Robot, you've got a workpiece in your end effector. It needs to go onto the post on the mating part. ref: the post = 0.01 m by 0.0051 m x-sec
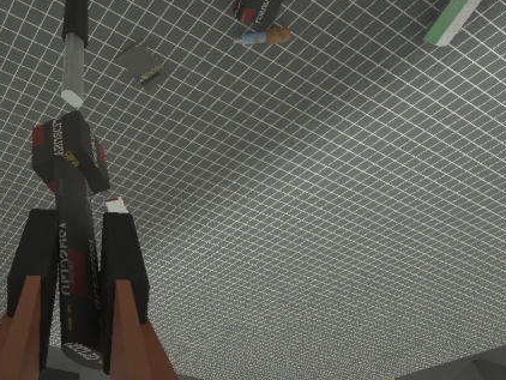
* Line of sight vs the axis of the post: 38°
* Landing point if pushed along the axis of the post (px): (72, 84)
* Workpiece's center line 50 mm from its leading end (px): (81, 290)
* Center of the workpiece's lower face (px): (69, 140)
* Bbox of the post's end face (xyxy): [61, 89, 82, 107]
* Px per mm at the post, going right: 2.6

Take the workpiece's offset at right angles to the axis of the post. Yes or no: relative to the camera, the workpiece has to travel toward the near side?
No

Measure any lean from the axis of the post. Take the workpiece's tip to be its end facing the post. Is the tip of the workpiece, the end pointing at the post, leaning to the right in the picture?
No

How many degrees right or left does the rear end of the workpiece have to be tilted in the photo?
5° left.
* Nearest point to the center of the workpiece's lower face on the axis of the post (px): (69, 154)

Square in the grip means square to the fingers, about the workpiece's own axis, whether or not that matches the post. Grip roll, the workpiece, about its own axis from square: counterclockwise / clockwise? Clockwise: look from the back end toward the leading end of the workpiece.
Counterclockwise

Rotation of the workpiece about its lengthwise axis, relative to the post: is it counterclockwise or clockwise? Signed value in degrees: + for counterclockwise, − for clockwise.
-19

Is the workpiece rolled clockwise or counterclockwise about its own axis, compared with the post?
Clockwise
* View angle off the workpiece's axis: 45°
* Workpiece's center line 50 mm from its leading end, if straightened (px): (61, 288)

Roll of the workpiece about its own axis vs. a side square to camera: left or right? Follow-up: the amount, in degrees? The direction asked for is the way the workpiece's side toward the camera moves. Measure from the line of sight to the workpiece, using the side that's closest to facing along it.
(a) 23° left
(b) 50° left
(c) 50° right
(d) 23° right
a
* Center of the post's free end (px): (72, 98)
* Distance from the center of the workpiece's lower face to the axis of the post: 7 mm
